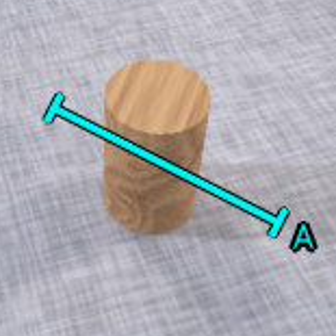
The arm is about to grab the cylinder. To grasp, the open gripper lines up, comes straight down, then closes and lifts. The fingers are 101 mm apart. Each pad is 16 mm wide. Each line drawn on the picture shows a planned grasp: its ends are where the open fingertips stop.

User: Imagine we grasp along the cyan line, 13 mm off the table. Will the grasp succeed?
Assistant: Yes.
